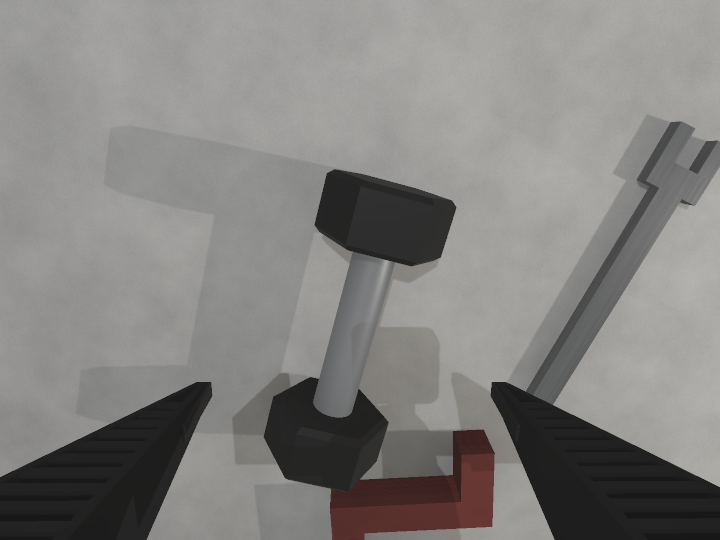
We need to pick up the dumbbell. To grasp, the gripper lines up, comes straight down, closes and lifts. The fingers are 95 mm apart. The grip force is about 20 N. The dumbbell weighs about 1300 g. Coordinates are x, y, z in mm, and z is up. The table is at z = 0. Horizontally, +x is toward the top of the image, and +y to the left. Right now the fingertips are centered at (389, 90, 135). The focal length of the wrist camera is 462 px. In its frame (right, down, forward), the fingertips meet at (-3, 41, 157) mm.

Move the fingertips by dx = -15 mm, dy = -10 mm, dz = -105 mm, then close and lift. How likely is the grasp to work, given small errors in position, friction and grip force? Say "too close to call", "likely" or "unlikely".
too close to call

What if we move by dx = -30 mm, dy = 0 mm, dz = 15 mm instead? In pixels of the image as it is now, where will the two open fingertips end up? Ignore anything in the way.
(205, 496) and (497, 495)

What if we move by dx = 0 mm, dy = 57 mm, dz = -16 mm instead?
(70, 368) and (327, 368)
